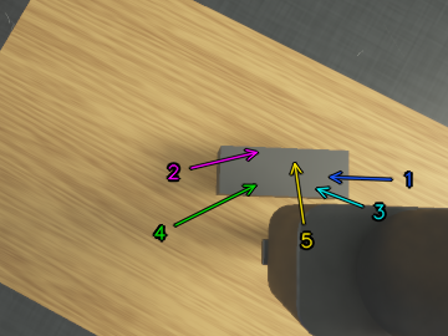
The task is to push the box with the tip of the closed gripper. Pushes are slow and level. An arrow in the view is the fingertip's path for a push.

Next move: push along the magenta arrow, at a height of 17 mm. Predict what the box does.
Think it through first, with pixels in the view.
The push goes from [190, 168] to [256, 152].
In the view, it goes mostly right.
The center of mass is at [278, 174].
The push's line passes above the center of mass.
Pushing right, above the center of mass, turns it clockwise.
Answer: It slides, and turns clockwise by about 10° (seen from above).
